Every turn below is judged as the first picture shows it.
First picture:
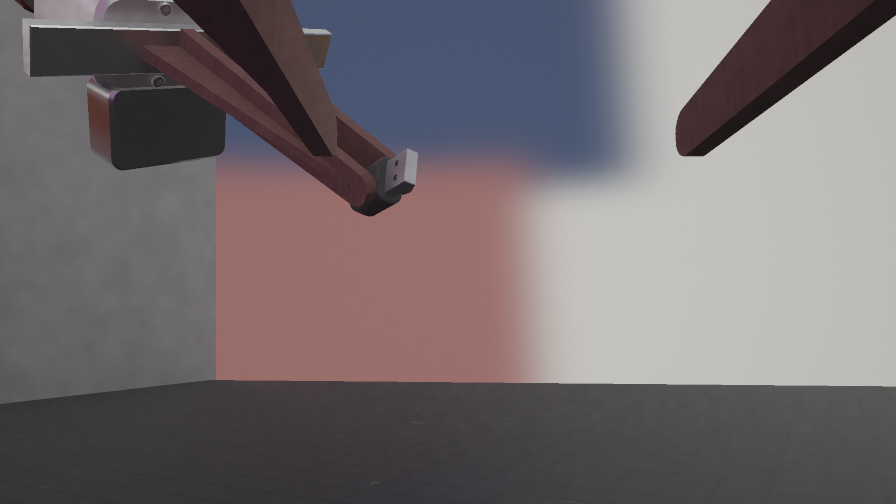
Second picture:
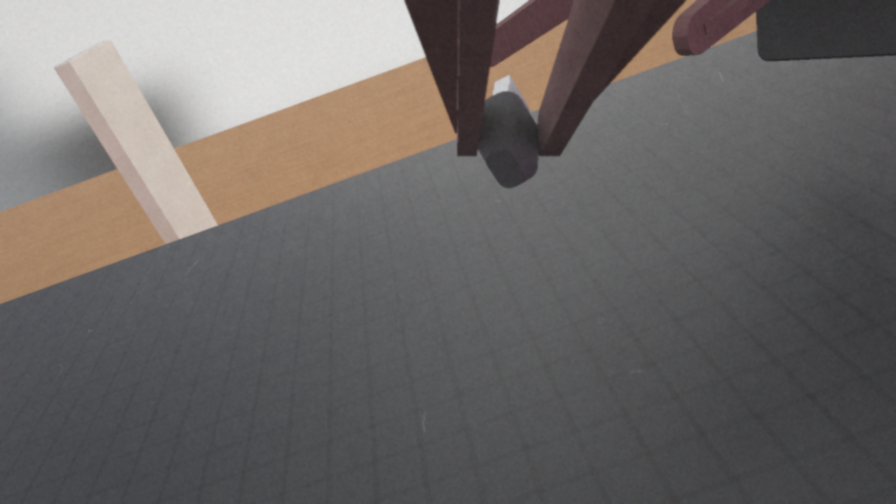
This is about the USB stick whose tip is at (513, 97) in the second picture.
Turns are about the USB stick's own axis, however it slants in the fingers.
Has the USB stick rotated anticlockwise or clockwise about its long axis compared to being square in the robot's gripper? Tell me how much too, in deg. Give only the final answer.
Clockwise, 32.4°
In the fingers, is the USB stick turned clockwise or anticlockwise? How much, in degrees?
Clockwise, 32.4°
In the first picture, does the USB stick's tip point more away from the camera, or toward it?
Toward
